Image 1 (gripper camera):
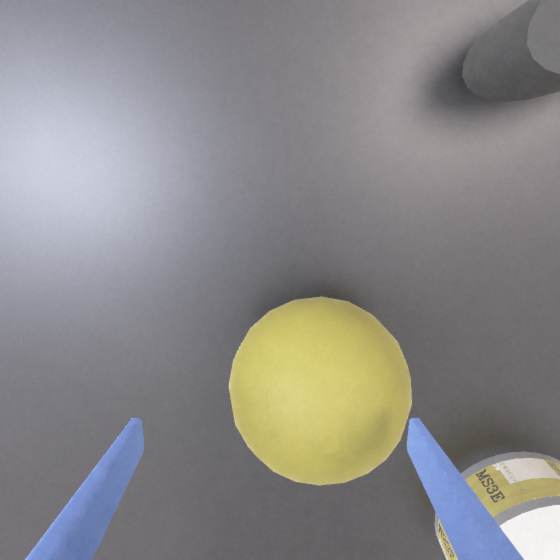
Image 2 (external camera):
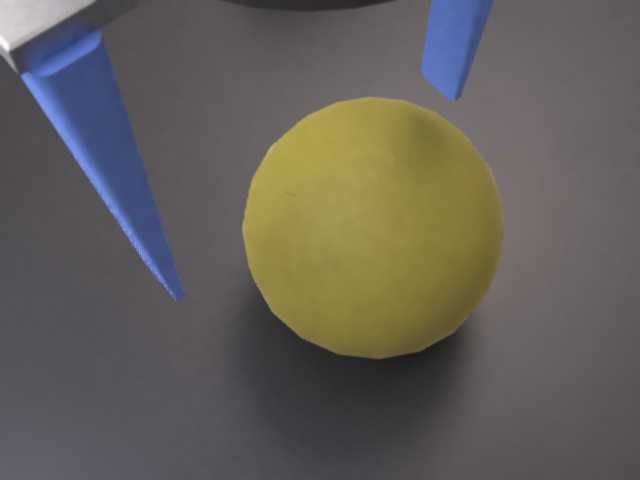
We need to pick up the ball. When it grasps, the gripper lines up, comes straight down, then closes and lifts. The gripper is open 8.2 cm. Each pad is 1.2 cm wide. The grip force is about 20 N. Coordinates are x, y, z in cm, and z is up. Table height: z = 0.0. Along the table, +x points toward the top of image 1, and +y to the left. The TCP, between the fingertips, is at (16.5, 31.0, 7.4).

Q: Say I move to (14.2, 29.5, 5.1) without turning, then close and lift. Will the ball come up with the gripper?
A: No

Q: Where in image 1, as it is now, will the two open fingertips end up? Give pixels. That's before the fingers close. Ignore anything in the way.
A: (206, 445) and (420, 445)
